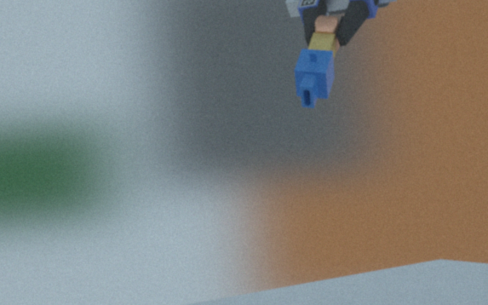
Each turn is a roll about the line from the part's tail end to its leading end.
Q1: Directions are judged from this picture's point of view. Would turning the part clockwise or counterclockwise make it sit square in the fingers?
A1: counterclockwise
